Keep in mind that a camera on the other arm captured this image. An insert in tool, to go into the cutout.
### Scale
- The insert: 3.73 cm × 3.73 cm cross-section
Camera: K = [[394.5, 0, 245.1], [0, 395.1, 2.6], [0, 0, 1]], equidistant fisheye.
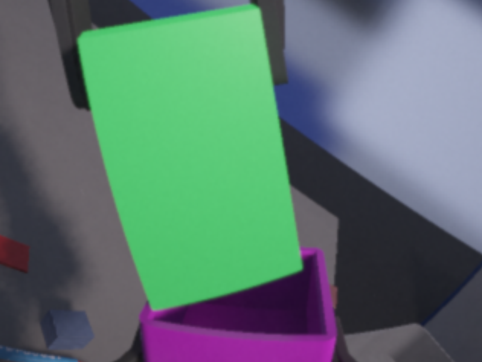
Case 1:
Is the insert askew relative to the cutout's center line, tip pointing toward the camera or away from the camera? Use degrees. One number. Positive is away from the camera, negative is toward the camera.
3

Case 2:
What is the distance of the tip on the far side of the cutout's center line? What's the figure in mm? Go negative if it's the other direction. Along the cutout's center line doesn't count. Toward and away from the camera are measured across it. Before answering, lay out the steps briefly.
Tip at [213, 257], cutout at [244, 284]
Gap along the axis ≈ 5.0 mm
Pushed straight in, it lands at [213, 271]
Its miss has a component of 11.4 px away from the camera
Scale that way ≈ 1.94 px/mm
Offset = 11.4 / 1.94 = 5.9 mm
Answer: 5.9

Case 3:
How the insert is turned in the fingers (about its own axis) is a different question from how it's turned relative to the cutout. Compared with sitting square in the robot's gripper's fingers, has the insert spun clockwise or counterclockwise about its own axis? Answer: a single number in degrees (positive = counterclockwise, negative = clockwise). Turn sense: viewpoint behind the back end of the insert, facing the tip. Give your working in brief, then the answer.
Across its tip, its midline runs from [152, 271] to [272, 240]
Square in the fingers, that would run from [155, 258] to [276, 253]
So it's rolled about 22° counterclockwise
Answer: 22

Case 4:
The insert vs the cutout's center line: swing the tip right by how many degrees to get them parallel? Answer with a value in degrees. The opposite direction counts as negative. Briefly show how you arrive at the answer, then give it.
Tip at [213, 257]
50 mm back along its center line: [175, 88]
If it were straight, that would be at [216, 84]
The difference has a component of 40.5 px left
At about 4.01 px/mm, that's 40.5 / 4.01 = 10.1 mm
Its back end leans asin(10.1 / 50) = 12° that way, so its tip points right
Answer: -12

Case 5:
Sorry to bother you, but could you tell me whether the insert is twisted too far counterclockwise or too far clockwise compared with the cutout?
Counterclockwise

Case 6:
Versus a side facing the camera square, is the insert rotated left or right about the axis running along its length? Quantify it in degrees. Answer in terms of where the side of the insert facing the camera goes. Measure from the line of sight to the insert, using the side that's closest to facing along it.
4 deg right

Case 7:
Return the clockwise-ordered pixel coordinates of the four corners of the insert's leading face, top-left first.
[148, 241], [254, 216], [296, 271], [158, 309]

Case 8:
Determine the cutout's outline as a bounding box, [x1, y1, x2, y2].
[152, 243, 322, 332]

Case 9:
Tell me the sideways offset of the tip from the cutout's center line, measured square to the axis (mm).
10.3
